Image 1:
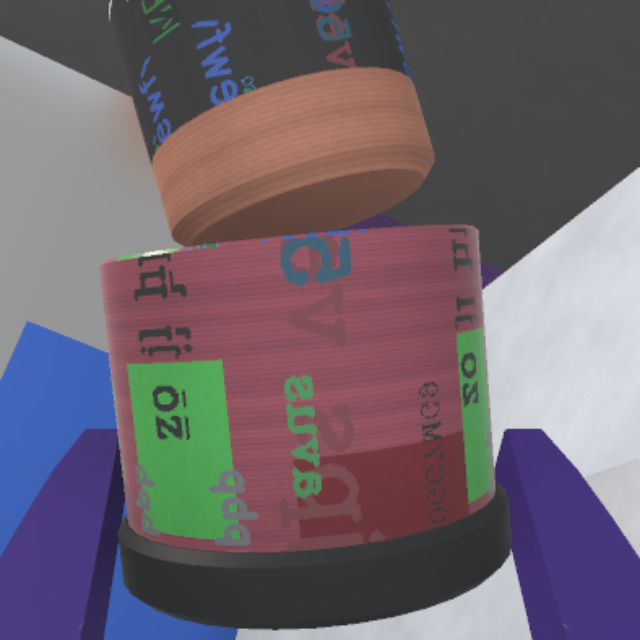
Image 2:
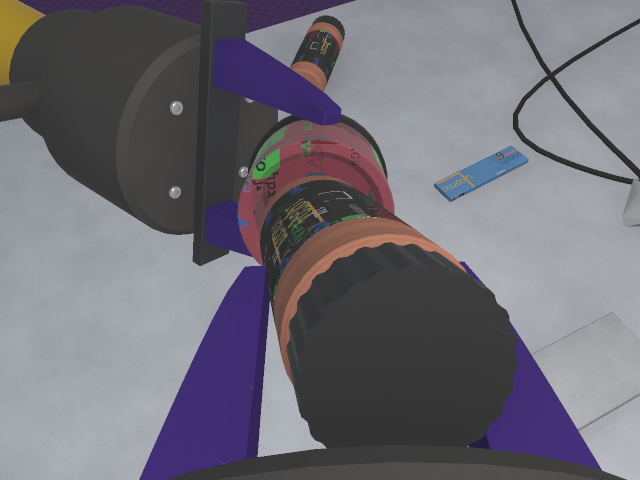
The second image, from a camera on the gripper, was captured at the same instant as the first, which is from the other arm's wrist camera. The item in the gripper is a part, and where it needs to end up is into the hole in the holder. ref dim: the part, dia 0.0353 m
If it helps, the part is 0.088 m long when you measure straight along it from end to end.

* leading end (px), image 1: [307, 216]
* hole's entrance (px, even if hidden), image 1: [286, 247]
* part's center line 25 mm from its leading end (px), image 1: [254, 34]
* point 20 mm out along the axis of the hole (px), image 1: [271, 89]
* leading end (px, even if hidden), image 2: [316, 232]
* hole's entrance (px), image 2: [316, 218]
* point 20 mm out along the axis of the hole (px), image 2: [315, 245]
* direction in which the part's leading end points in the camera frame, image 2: [-0.16, -0.25, 0.96]
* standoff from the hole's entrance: 4 mm
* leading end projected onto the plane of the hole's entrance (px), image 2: [316, 227]
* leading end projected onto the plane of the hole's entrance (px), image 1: [309, 245]
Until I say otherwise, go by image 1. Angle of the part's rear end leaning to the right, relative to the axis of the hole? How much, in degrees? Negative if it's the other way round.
-11
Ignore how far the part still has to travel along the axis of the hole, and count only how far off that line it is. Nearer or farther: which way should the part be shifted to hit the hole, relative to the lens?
Nearer
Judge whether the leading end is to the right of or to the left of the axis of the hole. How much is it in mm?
right, 3 mm
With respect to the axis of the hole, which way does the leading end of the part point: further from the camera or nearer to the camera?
nearer
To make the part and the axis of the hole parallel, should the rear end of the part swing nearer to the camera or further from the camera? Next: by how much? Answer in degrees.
nearer, 8°
